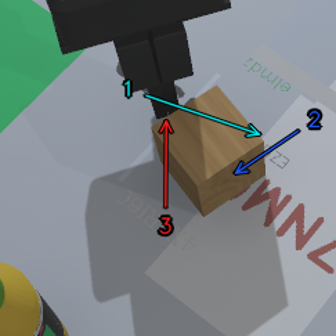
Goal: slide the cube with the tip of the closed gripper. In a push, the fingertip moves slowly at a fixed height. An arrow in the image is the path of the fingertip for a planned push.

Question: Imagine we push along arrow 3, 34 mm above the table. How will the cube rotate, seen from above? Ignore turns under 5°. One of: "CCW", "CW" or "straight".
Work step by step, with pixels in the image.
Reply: The push goes from (165, 207) to (166, 121).
In the image, it goes mostly up.
The center of mass is at (210, 151). Projected to the push's height, it's at (208, 142).
The push's line passes left of the center of mass.
Pushing up, left of the center of mass, turns it clockwise.
Answer: CW
